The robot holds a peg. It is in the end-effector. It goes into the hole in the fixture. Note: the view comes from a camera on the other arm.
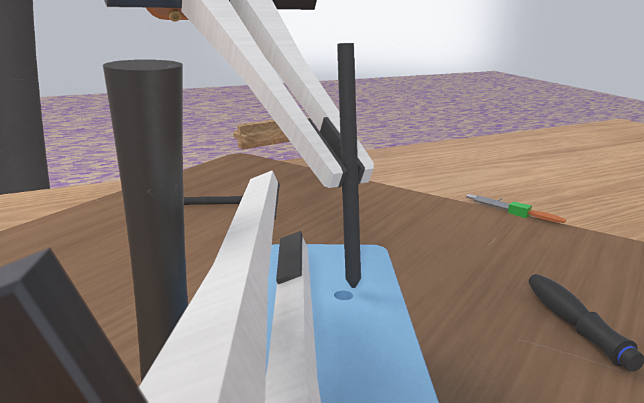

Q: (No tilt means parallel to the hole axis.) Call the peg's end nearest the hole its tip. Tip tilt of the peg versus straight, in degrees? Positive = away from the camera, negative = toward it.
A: -8°

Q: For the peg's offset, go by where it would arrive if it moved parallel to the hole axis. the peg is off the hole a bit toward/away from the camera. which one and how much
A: away, 2 mm

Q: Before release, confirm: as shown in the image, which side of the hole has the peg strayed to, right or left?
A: Right

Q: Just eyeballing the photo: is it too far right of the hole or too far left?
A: It's too far right.

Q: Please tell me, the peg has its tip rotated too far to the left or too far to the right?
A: Too far to the right.
